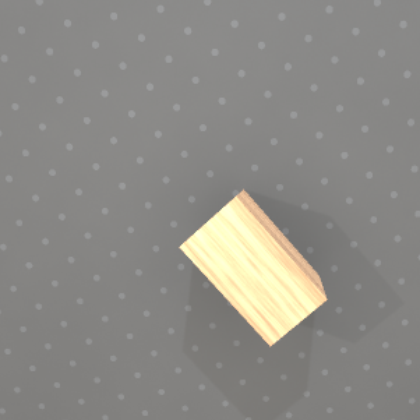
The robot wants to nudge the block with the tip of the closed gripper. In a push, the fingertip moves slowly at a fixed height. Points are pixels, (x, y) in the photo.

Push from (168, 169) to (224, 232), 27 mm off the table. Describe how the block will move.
It slides along with almost no turn.
